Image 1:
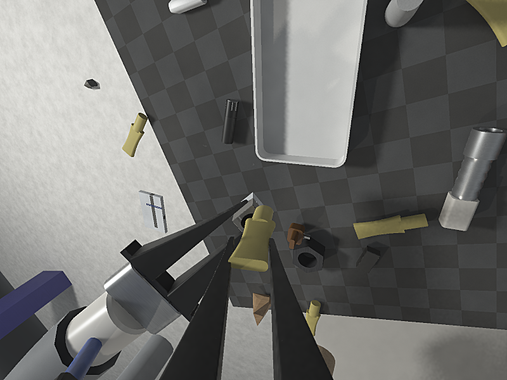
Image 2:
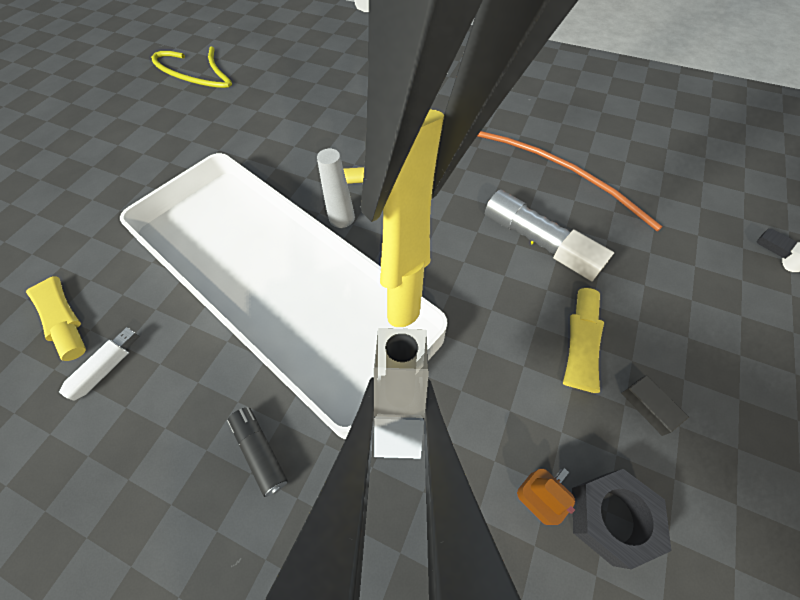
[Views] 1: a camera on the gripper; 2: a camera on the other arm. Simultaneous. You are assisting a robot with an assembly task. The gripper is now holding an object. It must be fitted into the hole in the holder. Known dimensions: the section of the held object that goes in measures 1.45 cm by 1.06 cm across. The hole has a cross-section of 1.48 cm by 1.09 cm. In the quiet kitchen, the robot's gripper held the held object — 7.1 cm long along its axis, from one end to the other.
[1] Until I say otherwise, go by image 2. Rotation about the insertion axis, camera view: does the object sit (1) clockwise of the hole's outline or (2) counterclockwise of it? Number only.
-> 1
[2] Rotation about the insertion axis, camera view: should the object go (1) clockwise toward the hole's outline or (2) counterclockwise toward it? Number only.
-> 2
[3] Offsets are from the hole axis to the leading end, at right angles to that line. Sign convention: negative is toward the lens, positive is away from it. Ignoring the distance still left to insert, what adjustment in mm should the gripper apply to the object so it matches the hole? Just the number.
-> -15
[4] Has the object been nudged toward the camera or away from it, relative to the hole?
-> Away from it
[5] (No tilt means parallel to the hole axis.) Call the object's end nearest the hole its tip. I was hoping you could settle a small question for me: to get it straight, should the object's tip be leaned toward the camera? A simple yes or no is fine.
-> Yes
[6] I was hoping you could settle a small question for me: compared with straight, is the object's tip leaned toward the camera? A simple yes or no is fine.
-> No
